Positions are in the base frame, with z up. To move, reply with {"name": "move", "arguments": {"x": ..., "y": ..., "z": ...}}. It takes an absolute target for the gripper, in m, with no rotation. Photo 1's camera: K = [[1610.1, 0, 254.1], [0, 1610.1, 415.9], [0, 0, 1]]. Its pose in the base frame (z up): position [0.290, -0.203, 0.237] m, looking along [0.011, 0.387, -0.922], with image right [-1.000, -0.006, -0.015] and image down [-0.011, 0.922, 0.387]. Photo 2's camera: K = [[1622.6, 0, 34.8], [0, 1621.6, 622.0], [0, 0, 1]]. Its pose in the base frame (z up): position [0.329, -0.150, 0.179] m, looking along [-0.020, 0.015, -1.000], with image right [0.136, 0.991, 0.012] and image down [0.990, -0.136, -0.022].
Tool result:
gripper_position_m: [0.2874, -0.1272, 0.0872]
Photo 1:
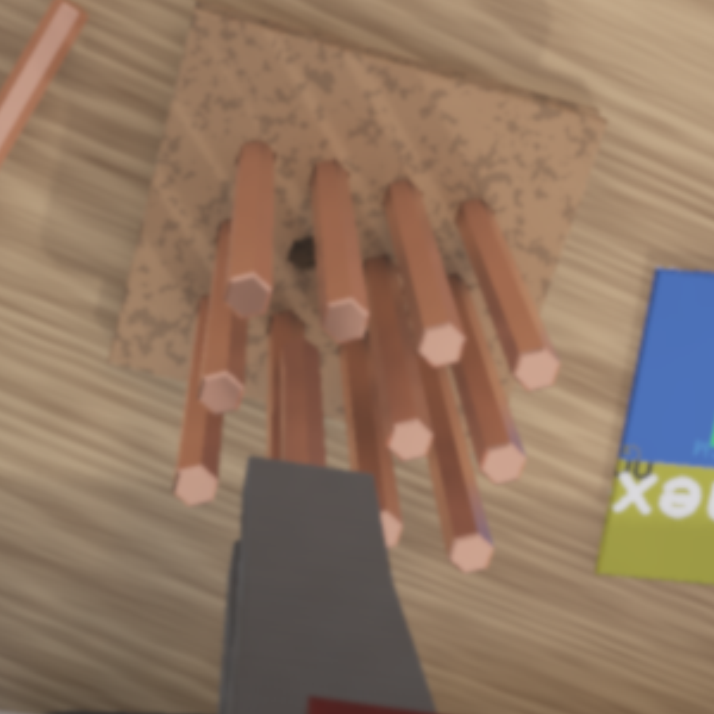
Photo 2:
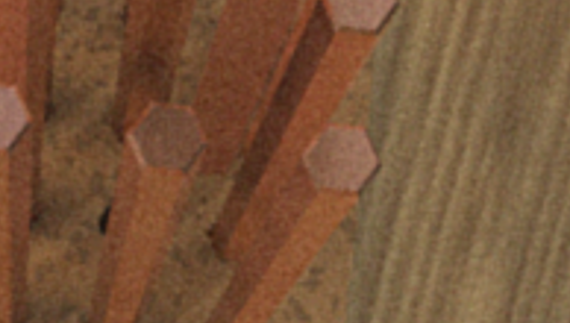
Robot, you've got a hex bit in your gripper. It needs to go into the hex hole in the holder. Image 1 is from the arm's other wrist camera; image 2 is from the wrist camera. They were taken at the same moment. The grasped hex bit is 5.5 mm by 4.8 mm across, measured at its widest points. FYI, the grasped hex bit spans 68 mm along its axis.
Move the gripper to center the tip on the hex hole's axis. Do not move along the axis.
{"name": "move", "arguments": {"x": 0.2861, "y": -0.1328, "z": 0.0872}}

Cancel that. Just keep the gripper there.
{"name": "move", "arguments": {"x": 0.2874, "y": -0.1272, "z": 0.0872}}
